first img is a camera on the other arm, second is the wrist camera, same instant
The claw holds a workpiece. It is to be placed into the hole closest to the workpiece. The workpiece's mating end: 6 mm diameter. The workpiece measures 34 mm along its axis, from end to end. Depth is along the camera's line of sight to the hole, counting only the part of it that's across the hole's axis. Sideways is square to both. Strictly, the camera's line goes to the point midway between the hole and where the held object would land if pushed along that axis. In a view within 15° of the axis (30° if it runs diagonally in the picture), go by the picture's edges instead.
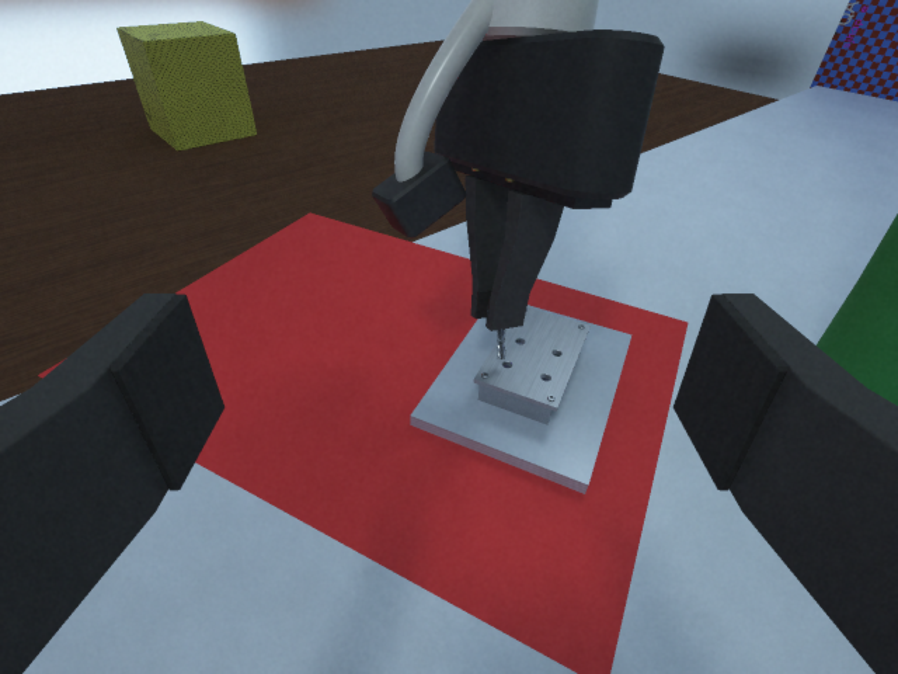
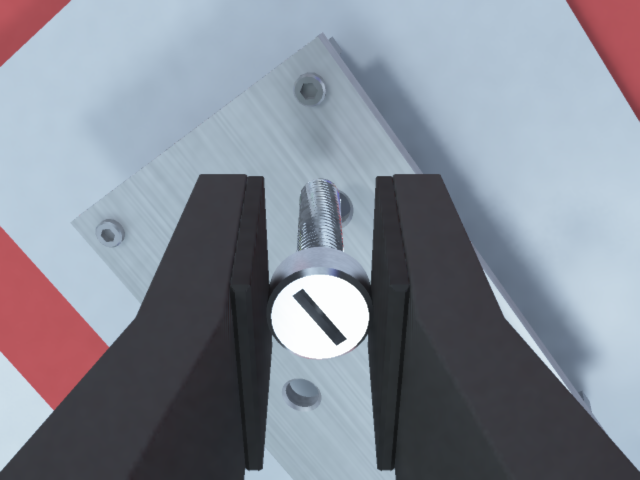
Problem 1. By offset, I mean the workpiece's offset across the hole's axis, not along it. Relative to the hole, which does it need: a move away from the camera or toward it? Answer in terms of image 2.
away
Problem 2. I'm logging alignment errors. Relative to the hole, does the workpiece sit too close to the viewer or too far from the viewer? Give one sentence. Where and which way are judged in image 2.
It sits too close to the viewer.
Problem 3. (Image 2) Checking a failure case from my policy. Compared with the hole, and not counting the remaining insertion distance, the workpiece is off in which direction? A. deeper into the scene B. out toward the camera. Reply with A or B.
B
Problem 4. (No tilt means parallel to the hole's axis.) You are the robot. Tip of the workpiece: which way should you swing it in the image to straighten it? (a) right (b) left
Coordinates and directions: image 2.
a
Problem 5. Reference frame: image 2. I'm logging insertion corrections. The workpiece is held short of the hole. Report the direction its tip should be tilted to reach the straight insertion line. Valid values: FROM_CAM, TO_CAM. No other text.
TO_CAM
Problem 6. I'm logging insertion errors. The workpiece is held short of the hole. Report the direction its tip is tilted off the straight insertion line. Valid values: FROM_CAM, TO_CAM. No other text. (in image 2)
FROM_CAM
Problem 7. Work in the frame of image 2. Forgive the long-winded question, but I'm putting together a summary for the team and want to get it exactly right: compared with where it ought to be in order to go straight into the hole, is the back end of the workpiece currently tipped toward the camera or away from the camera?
Toward
